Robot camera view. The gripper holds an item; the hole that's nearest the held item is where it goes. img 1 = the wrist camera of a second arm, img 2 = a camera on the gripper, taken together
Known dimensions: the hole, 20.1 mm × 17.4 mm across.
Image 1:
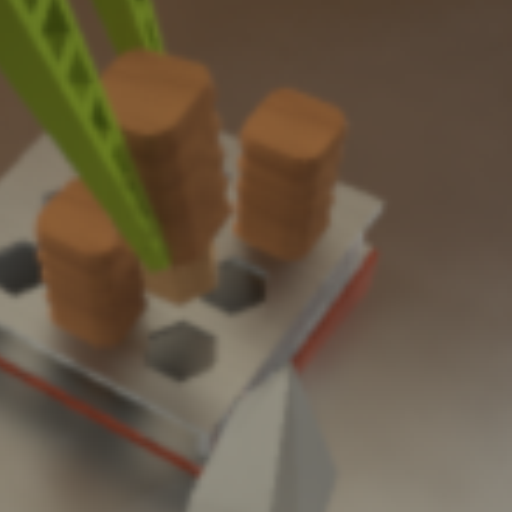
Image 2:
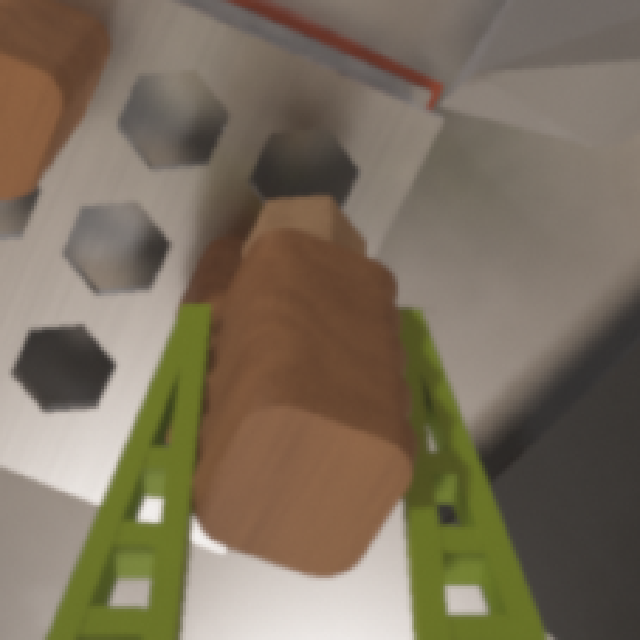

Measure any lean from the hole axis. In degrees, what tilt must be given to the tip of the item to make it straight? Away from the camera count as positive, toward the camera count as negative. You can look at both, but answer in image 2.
+8°
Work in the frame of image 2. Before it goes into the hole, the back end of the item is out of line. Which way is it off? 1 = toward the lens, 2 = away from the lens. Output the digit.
2
